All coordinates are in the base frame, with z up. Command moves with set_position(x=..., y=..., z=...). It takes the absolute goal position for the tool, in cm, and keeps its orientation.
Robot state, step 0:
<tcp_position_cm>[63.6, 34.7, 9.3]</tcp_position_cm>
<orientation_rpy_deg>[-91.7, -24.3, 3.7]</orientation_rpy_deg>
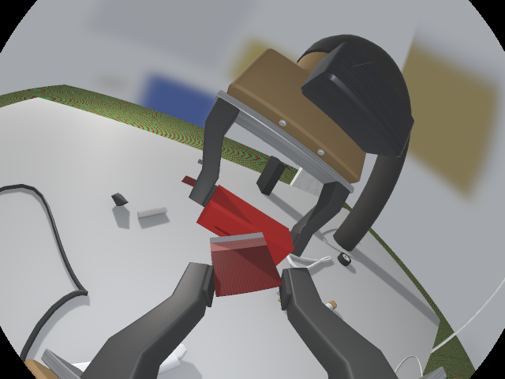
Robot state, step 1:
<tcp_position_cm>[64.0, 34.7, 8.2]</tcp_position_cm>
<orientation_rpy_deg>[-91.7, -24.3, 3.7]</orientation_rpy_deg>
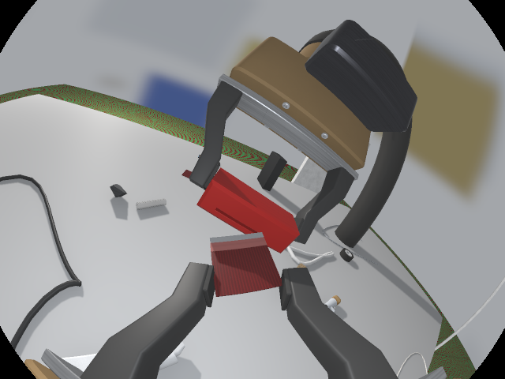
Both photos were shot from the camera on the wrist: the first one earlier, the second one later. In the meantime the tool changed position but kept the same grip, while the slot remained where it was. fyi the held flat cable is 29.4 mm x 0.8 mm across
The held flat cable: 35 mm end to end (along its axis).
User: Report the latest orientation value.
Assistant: [-91.7, -24.3, 3.7]
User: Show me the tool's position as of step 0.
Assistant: [63.6, 34.7, 9.3]
